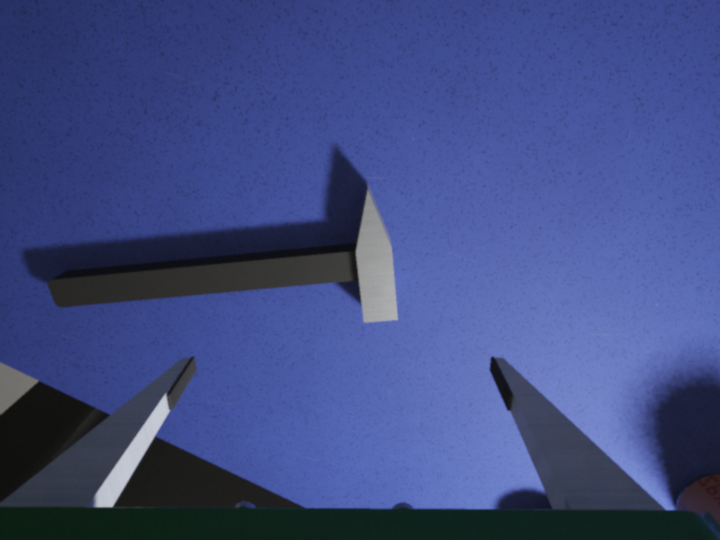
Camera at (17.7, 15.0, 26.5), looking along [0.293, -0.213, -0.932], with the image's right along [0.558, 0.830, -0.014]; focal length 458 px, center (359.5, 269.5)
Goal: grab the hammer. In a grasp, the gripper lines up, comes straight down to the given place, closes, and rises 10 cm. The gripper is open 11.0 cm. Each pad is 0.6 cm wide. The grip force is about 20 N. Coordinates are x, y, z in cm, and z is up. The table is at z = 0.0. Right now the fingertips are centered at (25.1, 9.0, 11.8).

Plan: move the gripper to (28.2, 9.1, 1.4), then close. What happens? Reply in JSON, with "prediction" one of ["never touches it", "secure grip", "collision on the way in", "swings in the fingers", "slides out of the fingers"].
{"prediction": "secure grip"}

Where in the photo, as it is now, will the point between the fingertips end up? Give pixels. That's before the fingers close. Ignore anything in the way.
(381, 304)

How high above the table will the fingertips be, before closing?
1.4 cm
